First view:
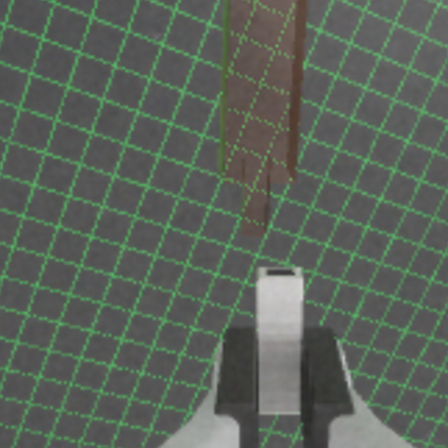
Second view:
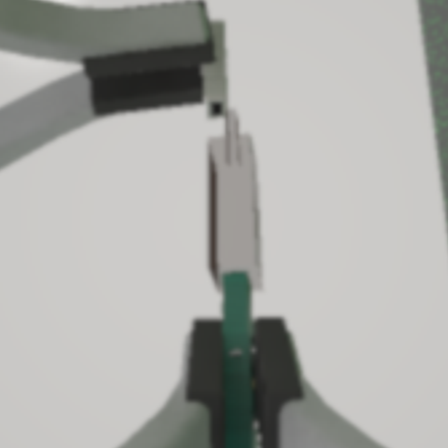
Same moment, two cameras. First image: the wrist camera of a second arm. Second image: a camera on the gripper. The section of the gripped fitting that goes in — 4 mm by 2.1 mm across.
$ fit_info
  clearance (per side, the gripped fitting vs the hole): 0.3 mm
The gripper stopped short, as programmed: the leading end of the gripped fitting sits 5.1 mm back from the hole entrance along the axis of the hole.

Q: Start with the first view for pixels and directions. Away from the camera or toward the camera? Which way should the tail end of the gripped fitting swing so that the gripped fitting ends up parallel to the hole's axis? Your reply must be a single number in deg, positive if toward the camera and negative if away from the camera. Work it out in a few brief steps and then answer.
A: If it were straight, the gripped fitting would be seen about 70° from end-on
It's seen about 69° from end-on
Its tail end leans 70 - 69 = 1° toward the camera, so its leading end points away from the camera
Answer: -1
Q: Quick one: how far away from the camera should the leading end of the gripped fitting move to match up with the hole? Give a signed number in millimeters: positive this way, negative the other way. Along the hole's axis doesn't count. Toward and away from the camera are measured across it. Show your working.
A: The first view: leading end at (253, 234), hole at (279, 272)
The second view: leading end at (231, 113), hole at (216, 108)
Let g be the gap along the axis, d the offset away from the first view's camera, and s the offset to the right in the first view
s ≈ -4.1 mm
In the first view it looks 5.9 mm out along the axis: 0.92 g + 0.39 d + 0.01 s = 5.9
In the second view it looks 3.1 mm across the axis (right is positive): 1.0 d - 0.02 s = 3.1
Solving: g = 5.2 mm, d = 3.0 mm
Answer: -3.0
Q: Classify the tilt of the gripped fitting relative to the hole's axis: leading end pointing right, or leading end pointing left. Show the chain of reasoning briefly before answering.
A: Leading end at (253, 234)
30 mm back along its center line: (262, 39)
If it were straight, that would be at (252, 38)
The difference has a component of 10.2 px right
At about 6.96 px/mm, that's 10.2 / 6.96 = 1.5 mm
Its tail end leans asin(1.5 / 30) = 3° that way, so its leading end points left
Answer: Left
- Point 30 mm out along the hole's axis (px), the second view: (220, 228)
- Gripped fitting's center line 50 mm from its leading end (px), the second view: (238, 350)
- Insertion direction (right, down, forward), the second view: [-0.03, -0.83, 0.55]
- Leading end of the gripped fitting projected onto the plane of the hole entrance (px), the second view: (231, 94)
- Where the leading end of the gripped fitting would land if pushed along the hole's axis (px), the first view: (253, 264)
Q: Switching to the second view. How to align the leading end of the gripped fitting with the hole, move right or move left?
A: Left
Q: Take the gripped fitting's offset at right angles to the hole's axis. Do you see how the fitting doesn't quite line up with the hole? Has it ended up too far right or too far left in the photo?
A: It's ended up too far right.
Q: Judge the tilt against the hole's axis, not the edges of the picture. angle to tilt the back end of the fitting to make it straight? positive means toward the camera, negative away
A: +3°
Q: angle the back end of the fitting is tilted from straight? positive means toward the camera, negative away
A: -3°
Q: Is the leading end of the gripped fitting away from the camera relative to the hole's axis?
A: No
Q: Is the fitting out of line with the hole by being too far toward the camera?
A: Yes
